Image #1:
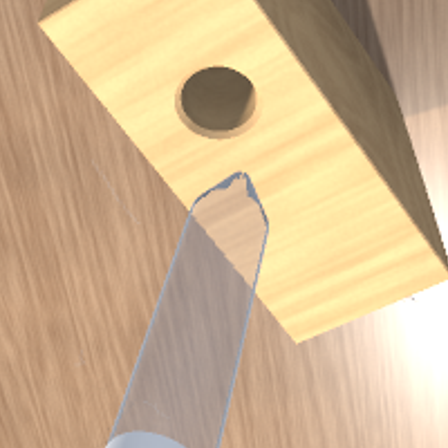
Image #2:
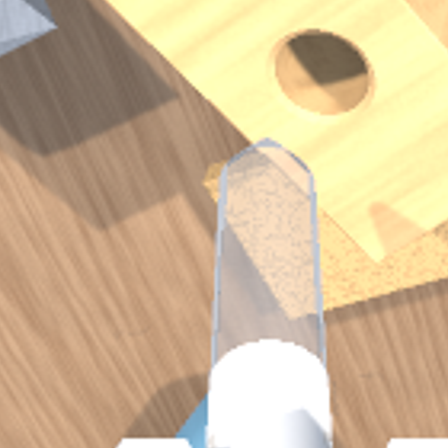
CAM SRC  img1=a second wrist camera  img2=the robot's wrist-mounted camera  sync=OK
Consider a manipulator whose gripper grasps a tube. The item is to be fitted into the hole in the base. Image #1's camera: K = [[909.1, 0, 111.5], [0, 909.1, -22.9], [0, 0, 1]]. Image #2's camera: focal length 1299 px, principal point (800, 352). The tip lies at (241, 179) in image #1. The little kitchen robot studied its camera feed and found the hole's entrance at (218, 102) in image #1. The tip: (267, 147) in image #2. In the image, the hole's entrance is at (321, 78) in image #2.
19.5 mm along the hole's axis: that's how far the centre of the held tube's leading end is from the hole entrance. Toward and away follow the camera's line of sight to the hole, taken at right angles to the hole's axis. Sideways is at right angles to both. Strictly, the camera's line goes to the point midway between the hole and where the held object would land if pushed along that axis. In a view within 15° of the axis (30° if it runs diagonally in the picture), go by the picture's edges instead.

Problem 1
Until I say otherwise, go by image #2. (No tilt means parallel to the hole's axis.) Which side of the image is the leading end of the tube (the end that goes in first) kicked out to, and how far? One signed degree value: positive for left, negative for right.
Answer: 9°
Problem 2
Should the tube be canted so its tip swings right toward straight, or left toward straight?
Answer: Right
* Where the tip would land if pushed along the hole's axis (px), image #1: (239, 104)
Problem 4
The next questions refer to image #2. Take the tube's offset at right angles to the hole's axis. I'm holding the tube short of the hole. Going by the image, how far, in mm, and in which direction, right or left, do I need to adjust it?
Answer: 3 mm, right
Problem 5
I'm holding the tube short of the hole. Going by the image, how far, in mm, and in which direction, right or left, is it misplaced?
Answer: 3 mm, left
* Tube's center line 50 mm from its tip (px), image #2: (269, 401)
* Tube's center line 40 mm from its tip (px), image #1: (174, 409)
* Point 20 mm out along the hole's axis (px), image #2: (295, 151)
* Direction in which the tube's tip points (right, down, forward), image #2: [-0.31, -0.60, 0.74]
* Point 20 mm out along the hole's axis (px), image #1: (217, 178)
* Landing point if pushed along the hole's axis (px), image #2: (295, 76)
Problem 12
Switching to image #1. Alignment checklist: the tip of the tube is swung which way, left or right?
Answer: right
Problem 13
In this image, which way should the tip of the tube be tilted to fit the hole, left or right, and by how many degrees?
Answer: Left, 11 degrees
